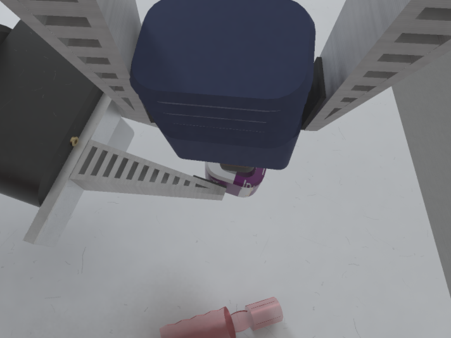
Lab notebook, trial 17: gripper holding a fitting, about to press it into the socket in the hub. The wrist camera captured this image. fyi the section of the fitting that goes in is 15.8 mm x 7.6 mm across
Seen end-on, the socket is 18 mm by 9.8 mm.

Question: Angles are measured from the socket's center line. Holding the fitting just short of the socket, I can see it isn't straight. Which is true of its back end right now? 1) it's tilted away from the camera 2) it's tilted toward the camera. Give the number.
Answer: 2

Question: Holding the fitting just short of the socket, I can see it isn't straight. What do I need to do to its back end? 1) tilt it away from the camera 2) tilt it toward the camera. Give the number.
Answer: 1

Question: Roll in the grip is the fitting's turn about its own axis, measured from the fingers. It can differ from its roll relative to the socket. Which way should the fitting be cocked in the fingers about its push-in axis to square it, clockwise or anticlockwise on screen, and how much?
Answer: anticlockwise, 6°

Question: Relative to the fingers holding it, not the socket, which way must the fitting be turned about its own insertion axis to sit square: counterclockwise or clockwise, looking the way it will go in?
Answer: Counterclockwise

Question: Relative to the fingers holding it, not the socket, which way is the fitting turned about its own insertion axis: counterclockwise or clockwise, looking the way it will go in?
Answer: Clockwise

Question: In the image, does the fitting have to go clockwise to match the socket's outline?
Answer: Yes.

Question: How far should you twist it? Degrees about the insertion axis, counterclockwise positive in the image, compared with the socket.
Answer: -9

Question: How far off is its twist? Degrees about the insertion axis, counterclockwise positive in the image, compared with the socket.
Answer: +9

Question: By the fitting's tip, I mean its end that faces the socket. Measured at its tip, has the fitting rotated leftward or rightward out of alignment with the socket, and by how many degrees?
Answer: Rightward, 7°

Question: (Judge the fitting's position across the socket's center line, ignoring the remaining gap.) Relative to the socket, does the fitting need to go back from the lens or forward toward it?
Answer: Back from the lens, 2.9 mm.

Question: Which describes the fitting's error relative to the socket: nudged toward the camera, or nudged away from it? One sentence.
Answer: It's nudged toward the camera.
